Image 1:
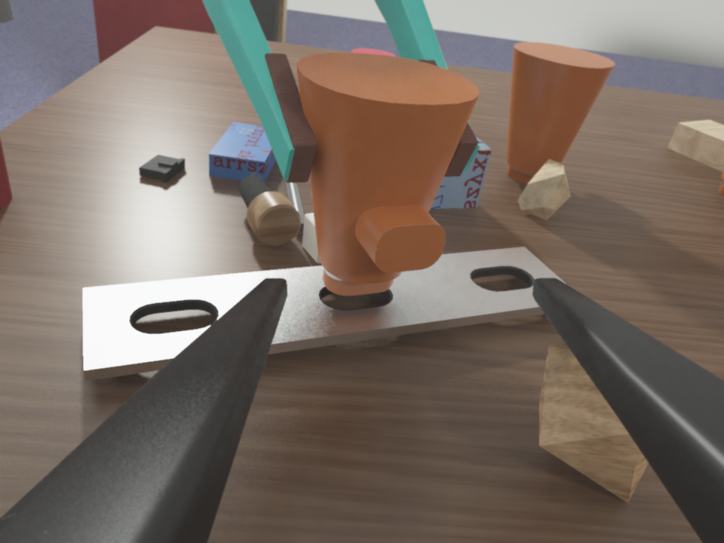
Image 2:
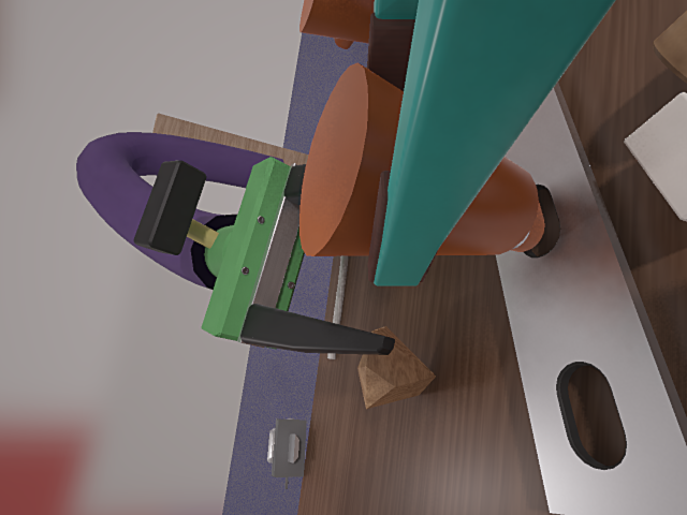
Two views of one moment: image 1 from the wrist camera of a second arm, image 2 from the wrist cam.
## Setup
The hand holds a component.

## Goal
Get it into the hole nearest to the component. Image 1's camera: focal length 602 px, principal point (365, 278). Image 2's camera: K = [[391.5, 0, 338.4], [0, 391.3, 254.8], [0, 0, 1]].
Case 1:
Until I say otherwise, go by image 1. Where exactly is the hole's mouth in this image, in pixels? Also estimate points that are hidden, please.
(356, 295)
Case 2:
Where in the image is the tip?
(358, 282)
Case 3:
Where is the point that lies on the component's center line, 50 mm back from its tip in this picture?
(378, 145)
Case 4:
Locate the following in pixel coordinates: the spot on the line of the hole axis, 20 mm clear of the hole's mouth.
(363, 245)
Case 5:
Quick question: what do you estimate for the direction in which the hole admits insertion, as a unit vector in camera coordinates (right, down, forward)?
[-0.13, 0.84, 0.53]
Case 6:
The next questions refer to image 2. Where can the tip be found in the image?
(523, 217)
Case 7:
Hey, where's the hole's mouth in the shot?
(535, 220)
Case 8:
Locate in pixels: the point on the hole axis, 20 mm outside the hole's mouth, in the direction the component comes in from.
(488, 207)
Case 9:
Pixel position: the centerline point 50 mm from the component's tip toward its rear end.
(393, 181)
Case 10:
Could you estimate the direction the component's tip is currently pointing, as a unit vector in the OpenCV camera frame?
[0.92, 0.18, 0.34]
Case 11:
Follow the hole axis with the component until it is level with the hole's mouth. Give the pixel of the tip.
(535, 220)
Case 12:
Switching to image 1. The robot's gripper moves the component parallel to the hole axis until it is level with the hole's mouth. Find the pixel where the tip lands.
(356, 295)
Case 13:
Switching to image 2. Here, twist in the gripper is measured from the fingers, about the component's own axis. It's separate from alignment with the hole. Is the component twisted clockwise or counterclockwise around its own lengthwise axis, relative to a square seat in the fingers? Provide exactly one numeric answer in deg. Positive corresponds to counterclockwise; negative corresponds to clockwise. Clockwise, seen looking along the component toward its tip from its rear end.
0
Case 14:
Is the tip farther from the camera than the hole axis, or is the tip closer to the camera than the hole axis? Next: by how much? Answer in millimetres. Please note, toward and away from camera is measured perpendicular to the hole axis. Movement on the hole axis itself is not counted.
0.0 mm
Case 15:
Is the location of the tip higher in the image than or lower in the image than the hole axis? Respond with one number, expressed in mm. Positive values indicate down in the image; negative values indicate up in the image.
0.0
